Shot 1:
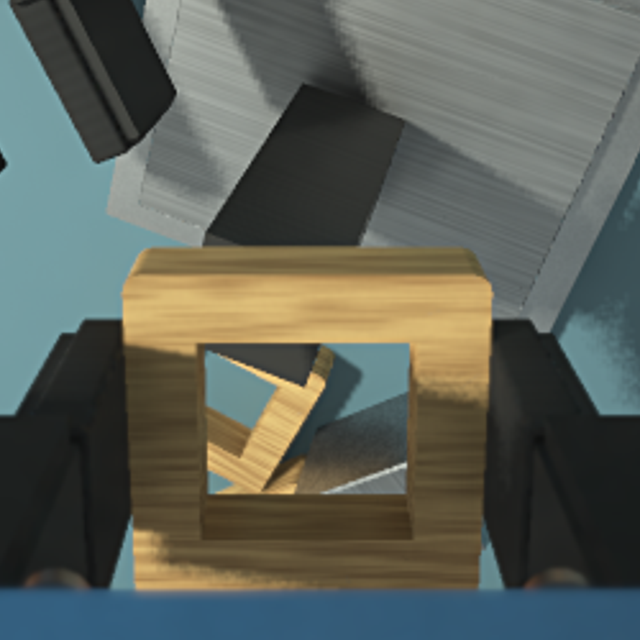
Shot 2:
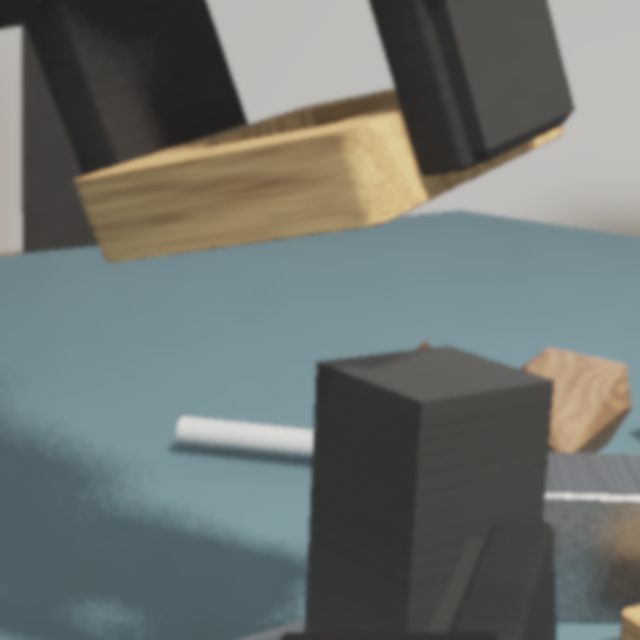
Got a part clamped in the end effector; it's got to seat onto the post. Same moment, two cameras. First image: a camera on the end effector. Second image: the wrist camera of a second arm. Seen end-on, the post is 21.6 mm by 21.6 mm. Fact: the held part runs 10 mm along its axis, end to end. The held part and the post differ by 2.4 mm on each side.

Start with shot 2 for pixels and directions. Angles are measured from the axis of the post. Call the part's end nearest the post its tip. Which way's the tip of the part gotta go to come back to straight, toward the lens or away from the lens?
Toward

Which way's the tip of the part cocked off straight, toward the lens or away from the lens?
Away

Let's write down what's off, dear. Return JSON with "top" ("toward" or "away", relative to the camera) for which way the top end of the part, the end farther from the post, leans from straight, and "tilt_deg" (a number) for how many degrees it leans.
{"top": "toward", "tilt_deg": 2.5}

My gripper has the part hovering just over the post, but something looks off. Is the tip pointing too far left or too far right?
Too far right.

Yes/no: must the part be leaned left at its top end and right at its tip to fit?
no

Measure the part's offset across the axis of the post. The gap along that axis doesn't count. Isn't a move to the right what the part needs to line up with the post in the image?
Yes

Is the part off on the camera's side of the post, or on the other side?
the other side

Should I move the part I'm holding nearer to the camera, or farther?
I should move it nearer.
